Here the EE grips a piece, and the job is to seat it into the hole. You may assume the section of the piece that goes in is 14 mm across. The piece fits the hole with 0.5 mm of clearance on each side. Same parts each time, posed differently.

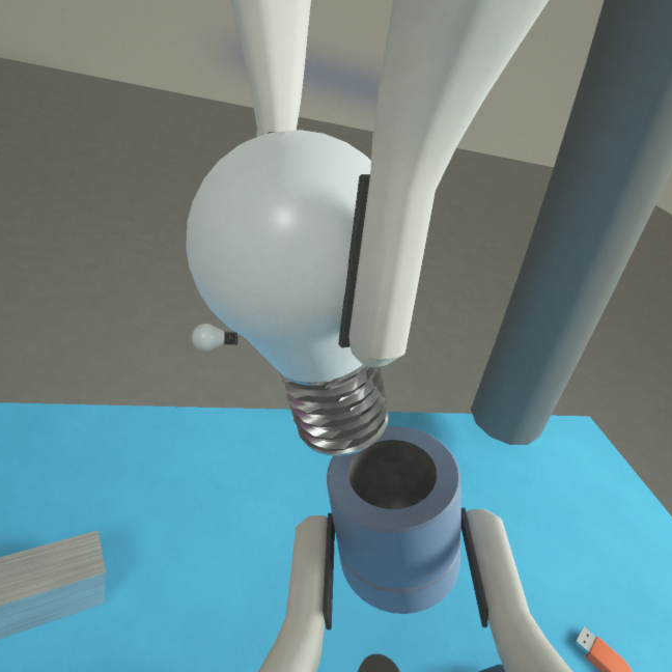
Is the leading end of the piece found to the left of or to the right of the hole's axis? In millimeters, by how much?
6.7 mm left
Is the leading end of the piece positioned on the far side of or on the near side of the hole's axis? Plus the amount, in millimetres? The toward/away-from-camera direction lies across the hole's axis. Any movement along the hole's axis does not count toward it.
4.4 mm to the near side
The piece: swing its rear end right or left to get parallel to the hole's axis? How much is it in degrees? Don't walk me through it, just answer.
5 deg right
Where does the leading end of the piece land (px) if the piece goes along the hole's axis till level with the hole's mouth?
[354, 496]

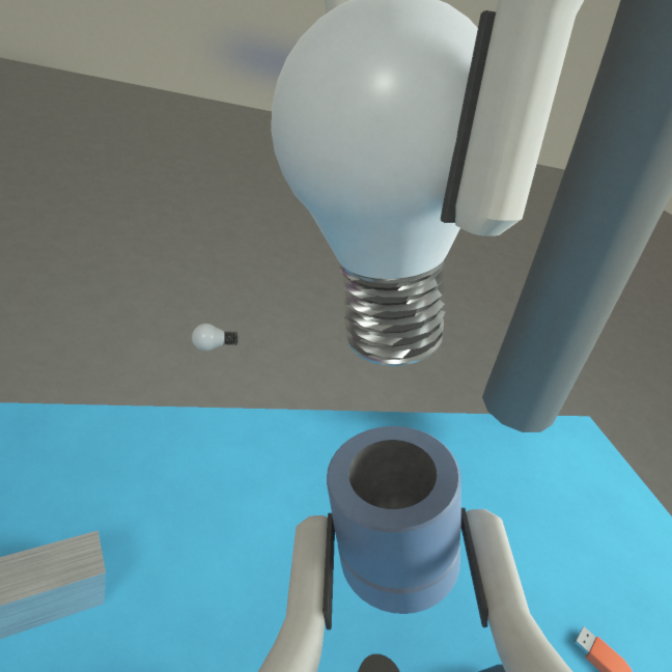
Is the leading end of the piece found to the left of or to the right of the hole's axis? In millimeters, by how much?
2.0 mm right
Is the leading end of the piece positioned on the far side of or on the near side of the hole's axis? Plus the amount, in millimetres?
0.4 mm to the near side
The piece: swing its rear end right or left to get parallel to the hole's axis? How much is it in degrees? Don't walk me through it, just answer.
1 deg left
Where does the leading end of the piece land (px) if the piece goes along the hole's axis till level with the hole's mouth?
[404, 473]

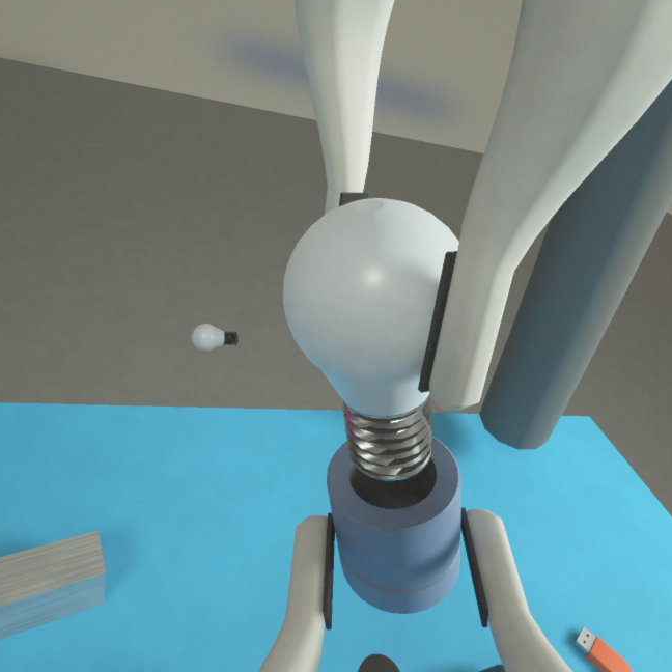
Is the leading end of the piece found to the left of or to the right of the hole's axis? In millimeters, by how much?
0.0 mm
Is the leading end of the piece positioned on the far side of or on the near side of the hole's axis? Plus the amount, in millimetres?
0.0 mm
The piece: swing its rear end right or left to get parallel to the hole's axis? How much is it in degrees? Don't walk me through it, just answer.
0 deg
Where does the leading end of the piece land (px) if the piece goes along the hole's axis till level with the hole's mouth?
[392, 472]

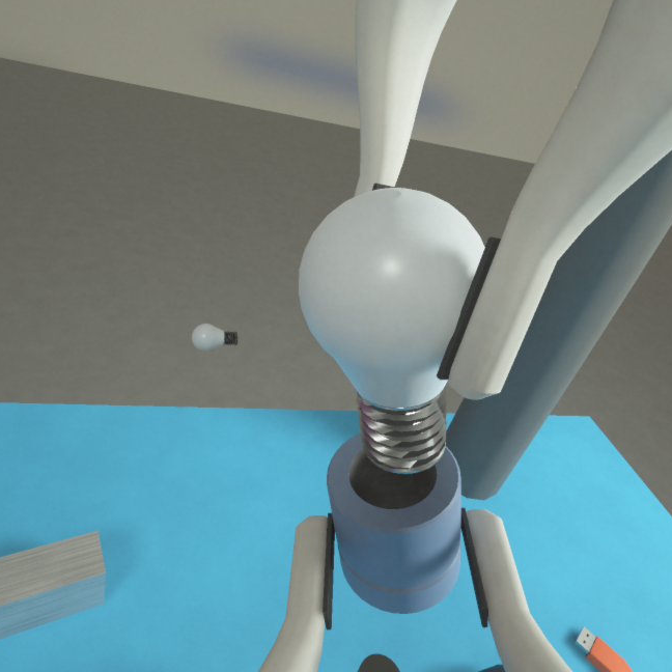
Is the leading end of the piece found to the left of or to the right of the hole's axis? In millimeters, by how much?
2.3 mm right
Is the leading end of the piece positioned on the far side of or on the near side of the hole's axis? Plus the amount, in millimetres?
0.3 mm to the far side
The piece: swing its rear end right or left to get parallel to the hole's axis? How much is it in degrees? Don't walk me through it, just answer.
0 deg
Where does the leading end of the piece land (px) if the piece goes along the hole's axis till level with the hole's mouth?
[405, 470]

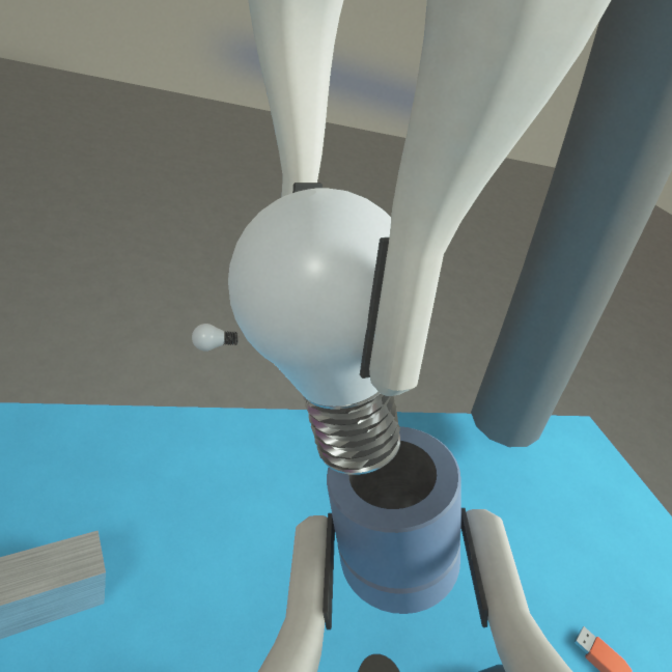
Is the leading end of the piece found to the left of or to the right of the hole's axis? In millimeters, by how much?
4.9 mm left
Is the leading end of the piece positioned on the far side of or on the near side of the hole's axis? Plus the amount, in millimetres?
0.4 mm to the near side
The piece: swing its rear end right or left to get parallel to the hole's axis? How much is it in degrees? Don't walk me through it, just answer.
5 deg right
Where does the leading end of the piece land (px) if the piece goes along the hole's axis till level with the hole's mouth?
[363, 475]

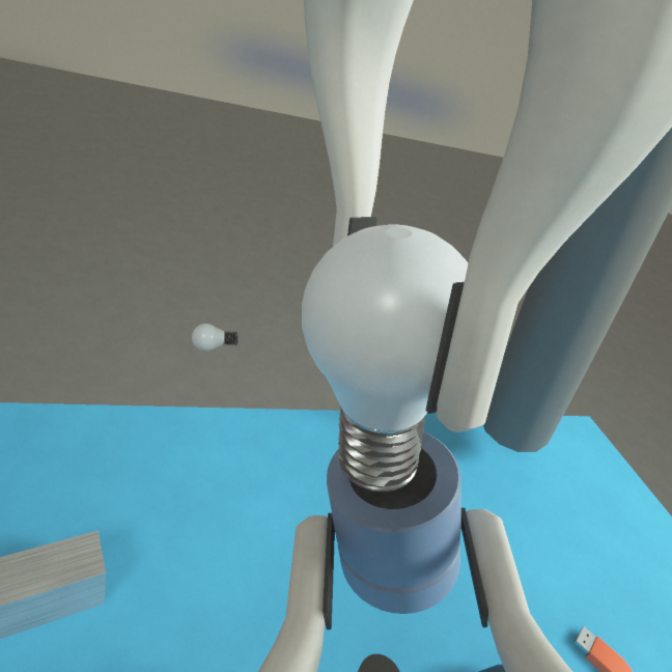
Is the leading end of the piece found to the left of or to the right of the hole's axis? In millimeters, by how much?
2.3 mm left
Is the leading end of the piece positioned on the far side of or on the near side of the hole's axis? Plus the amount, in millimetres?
1.7 mm to the far side
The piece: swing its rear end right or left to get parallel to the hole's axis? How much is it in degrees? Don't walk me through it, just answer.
8 deg left
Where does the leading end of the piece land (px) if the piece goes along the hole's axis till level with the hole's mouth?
[378, 465]

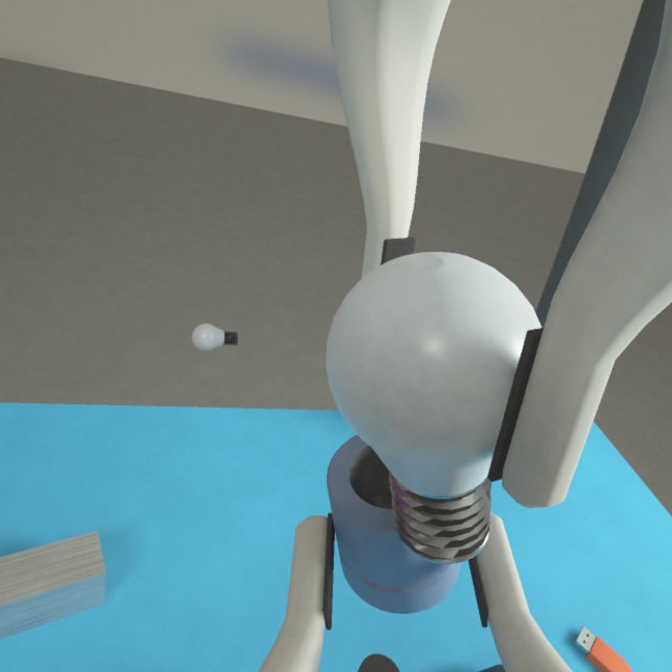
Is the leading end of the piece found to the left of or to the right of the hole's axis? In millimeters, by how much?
7.3 mm right
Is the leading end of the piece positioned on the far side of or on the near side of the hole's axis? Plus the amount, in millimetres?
11.5 mm to the near side
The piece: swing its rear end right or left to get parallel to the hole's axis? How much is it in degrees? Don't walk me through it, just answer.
1 deg right
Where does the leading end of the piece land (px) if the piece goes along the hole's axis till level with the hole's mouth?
[442, 532]
